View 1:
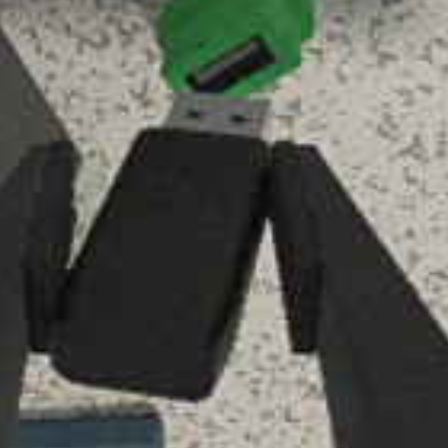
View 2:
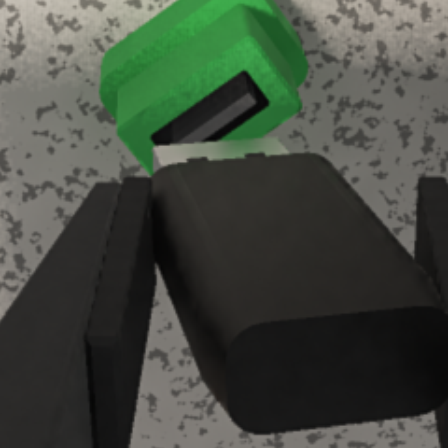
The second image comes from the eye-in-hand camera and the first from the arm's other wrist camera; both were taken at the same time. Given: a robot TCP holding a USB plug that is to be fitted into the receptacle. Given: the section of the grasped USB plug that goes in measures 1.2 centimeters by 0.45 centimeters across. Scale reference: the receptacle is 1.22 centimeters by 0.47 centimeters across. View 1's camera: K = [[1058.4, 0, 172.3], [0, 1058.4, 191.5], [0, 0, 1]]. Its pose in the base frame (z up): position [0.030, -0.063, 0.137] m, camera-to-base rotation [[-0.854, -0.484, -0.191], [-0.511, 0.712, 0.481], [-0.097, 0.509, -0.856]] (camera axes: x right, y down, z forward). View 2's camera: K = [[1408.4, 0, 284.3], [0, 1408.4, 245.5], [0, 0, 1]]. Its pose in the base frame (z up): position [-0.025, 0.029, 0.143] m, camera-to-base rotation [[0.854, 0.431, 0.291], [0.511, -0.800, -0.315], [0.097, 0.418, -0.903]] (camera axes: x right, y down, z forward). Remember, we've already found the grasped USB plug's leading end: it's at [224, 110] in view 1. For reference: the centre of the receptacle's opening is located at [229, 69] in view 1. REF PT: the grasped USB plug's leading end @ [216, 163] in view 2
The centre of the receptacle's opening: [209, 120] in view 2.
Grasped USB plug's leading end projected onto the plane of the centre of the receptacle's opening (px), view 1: [229, 69]

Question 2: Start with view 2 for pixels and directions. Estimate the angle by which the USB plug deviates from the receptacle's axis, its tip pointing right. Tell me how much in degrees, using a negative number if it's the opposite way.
-8
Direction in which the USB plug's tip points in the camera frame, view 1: [0.22, -0.56, 0.80]
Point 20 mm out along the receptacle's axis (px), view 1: [221, 139]
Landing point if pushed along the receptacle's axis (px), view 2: [209, 120]
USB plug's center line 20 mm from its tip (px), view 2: [260, 235]
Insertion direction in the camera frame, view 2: [-0.10, -0.42, 0.90]

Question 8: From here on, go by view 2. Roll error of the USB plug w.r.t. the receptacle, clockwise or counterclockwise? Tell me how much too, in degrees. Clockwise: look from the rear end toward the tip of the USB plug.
35 degrees clockwise

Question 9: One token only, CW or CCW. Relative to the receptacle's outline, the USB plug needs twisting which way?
CCW
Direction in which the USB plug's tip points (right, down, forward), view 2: [-0.22, -0.35, 0.91]
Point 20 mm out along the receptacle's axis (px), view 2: [220, 195]

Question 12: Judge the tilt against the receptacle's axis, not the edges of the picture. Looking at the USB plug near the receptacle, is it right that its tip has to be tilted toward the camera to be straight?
Yes

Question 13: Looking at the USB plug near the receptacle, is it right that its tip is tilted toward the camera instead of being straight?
No

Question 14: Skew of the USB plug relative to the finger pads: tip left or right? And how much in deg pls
13 degrees left
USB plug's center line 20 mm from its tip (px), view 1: [191, 200]
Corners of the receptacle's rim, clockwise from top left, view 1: [182, 78], [258, 32], [277, 60], [201, 104]
